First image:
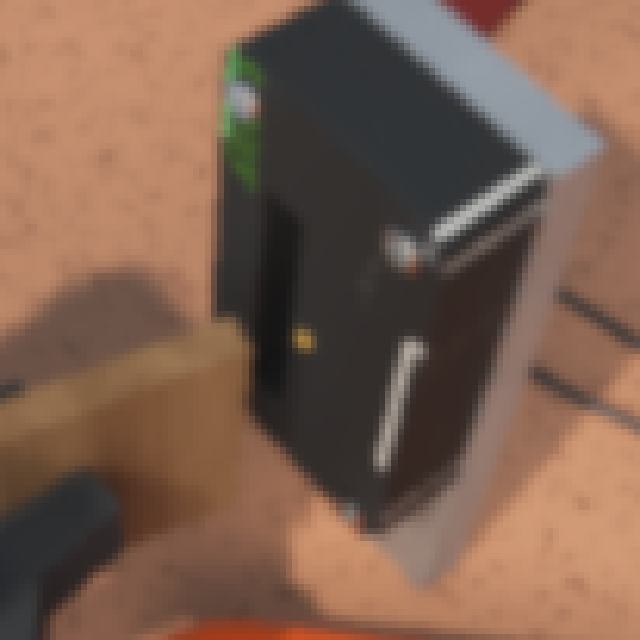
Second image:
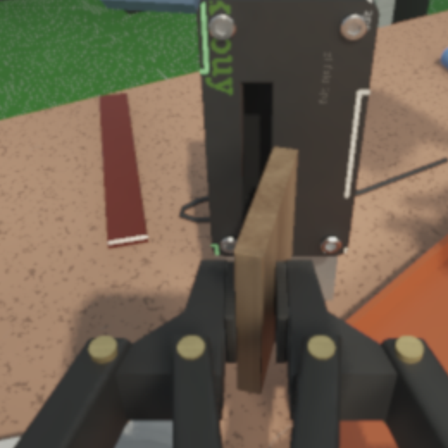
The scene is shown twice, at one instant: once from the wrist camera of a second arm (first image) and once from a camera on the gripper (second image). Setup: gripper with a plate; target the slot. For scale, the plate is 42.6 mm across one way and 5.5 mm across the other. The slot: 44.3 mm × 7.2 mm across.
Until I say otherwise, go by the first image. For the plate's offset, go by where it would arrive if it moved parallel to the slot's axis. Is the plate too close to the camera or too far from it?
Too far
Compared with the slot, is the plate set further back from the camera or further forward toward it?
Further back
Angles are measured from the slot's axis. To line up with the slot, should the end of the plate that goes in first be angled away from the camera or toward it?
away
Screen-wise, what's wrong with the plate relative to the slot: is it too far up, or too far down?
It's too far down on the screen.
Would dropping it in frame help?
No
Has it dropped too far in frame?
Yes
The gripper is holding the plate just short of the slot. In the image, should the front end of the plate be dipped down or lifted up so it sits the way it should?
up
